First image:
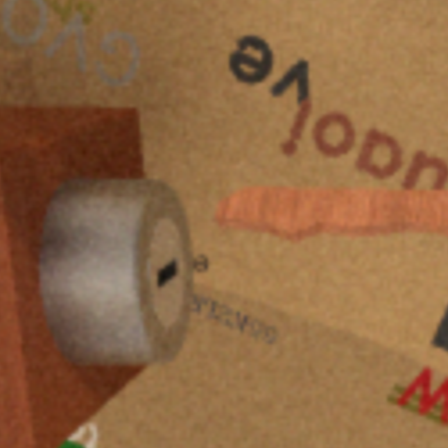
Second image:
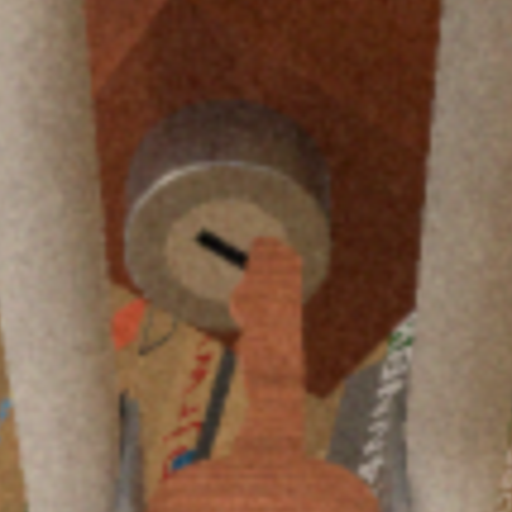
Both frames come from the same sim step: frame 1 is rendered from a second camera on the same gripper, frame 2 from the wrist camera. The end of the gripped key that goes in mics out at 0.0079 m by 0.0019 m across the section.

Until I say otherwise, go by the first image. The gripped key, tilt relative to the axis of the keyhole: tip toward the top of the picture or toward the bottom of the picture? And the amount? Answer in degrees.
0.0°
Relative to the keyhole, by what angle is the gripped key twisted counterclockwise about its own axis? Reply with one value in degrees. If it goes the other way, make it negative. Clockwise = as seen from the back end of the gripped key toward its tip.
36.3
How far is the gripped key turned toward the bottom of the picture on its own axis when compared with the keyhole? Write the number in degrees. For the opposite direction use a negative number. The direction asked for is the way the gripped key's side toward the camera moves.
36.3
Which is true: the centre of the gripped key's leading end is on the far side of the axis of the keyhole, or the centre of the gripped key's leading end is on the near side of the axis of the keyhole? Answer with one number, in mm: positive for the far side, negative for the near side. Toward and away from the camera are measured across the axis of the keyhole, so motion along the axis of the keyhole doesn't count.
-2.3
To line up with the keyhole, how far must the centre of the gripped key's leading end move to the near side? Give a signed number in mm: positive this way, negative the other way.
-2.3
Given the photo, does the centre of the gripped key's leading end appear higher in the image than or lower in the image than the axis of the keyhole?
Higher
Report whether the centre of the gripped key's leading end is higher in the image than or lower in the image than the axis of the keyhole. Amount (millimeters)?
Higher, 7.4 mm
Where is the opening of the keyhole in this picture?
(167, 272)
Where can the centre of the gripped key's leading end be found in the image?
(218, 214)
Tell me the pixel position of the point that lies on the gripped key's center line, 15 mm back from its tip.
(338, 216)
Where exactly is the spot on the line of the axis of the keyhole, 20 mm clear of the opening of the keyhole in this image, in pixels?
(324, 275)
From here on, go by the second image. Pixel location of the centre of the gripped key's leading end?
(263, 244)
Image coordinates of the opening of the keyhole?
(227, 251)
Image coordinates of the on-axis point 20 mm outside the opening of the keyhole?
(225, 372)
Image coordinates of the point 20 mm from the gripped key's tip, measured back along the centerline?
(263, 371)
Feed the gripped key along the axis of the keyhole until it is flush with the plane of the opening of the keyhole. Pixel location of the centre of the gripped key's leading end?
(263, 202)
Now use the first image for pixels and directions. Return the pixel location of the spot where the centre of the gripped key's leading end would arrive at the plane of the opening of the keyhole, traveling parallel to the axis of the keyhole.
(160, 213)
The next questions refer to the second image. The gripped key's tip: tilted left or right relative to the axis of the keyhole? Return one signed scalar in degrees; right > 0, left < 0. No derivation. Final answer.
0.1
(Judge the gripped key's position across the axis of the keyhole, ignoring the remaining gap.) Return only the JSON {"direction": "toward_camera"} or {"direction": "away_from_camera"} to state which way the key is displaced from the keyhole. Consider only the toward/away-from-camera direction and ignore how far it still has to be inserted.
{"direction": "toward_camera"}
